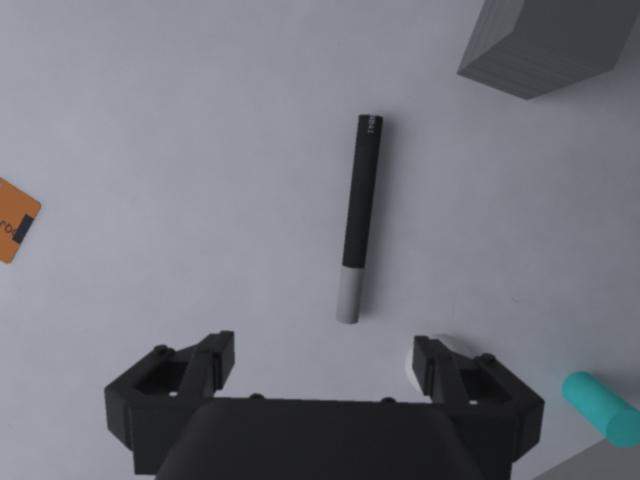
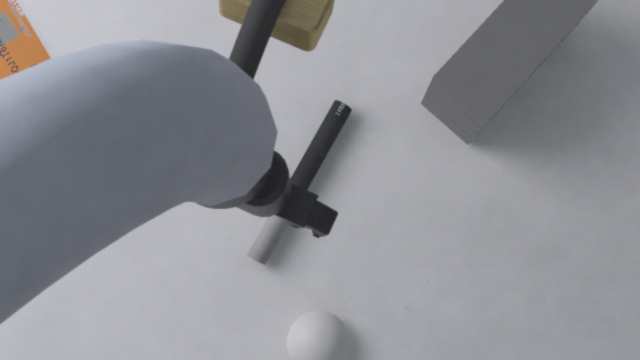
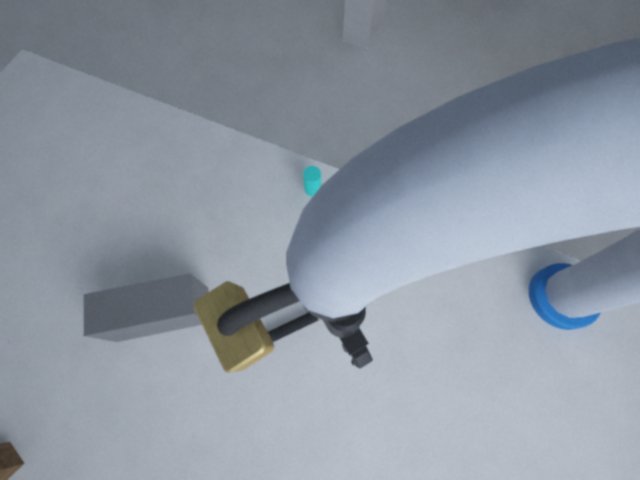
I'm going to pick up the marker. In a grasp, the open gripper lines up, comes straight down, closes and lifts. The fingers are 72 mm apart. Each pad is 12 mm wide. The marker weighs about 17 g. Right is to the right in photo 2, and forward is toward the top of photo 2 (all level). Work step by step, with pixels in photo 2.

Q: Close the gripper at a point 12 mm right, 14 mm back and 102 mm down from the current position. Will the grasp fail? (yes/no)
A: Open fingertips: (225, 209) and (311, 248)
Their height above the table: 21 mm
Way in: clear.
Between the pads: nothing. They close 5 mm short of it.
Answer: yes
